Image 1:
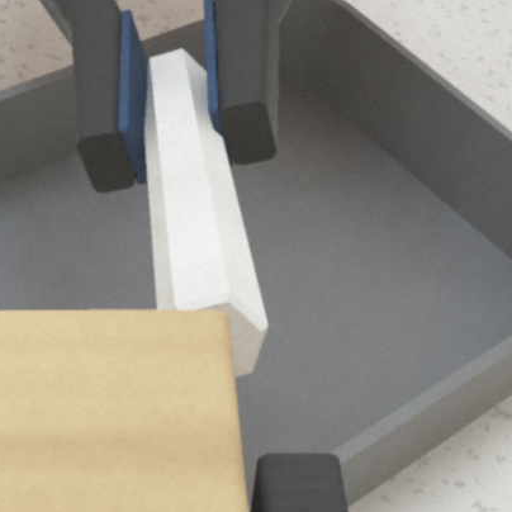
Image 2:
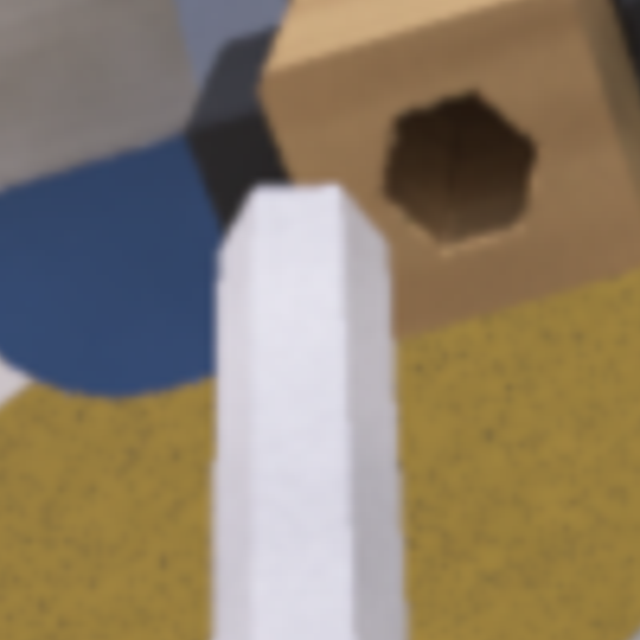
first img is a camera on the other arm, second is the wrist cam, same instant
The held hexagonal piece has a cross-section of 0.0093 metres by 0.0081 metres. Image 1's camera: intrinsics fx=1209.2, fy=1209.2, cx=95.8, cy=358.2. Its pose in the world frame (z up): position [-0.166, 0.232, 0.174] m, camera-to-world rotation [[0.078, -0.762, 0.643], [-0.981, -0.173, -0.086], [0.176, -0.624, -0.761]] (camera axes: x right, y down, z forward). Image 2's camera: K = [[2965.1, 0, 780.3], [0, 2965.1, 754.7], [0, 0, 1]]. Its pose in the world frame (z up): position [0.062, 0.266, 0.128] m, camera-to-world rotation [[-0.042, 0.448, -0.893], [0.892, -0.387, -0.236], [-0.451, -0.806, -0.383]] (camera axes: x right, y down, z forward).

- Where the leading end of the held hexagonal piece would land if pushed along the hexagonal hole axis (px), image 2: (311, 215)
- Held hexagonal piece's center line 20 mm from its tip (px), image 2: (307, 471)

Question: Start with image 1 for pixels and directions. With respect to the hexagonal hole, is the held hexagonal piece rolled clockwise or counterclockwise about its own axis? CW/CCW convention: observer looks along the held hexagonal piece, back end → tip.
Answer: Clockwise

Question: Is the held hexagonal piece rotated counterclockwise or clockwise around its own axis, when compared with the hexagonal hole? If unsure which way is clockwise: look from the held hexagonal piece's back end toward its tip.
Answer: Clockwise
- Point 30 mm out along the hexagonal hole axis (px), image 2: (429, 363)
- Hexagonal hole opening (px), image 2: (459, 172)
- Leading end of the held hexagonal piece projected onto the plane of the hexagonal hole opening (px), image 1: (218, 385)
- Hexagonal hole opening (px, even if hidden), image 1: (107, 386)
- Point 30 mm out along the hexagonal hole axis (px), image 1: (106, 160)
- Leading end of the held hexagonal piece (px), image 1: (214, 343)
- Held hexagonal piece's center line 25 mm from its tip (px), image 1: (196, 226)
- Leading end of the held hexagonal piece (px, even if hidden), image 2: (303, 242)
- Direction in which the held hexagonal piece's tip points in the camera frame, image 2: [-0.12, -0.71, 0.69]

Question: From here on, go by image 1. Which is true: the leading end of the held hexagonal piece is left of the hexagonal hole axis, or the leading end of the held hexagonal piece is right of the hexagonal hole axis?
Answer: Right

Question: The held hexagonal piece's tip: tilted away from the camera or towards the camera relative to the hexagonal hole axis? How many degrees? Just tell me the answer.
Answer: 17° towards

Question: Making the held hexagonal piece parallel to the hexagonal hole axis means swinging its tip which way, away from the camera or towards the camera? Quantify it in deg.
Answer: 17° away
